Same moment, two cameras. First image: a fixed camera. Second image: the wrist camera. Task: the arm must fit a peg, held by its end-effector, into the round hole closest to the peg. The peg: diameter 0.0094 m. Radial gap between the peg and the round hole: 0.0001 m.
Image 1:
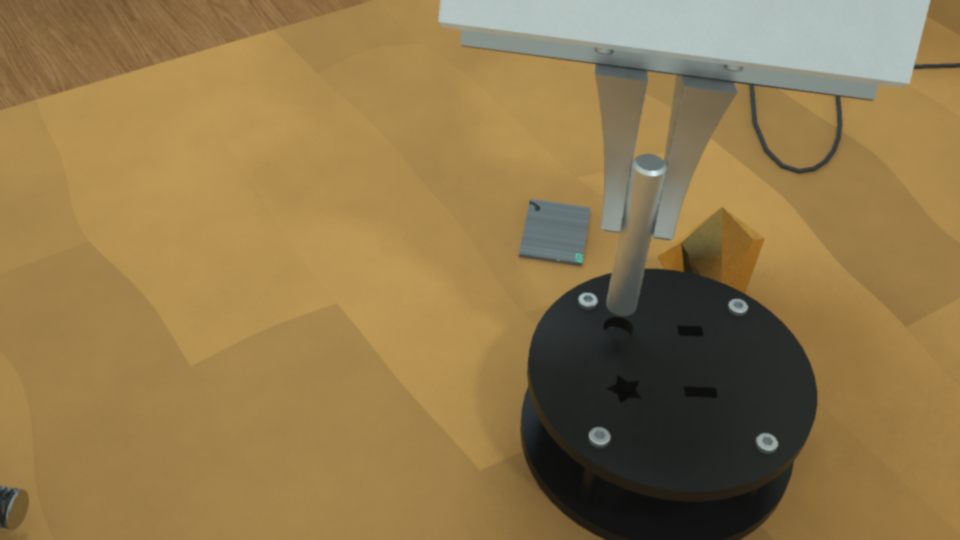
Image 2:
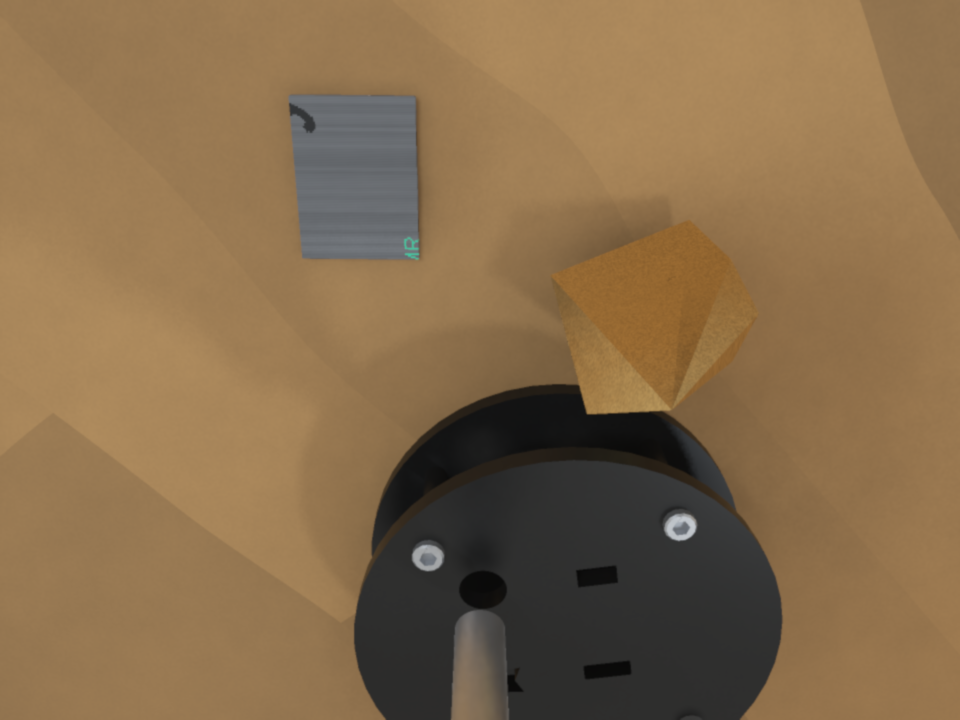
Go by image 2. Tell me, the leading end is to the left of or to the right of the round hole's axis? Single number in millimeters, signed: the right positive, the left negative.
-0.6
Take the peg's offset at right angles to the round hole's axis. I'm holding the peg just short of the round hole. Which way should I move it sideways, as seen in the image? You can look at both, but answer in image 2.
Right.
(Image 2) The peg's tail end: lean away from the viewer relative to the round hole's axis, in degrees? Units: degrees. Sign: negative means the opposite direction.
0
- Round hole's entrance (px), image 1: (618, 328)
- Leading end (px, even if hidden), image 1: (620, 307)
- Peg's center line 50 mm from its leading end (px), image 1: (645, 184)
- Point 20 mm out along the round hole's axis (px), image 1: (627, 283)
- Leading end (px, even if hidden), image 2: (480, 626)
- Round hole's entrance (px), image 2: (483, 590)
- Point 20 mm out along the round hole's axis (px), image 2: (483, 666)
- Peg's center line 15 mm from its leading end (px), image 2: (480, 689)
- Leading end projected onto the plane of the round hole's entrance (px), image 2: (480, 591)
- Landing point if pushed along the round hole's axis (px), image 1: (616, 328)
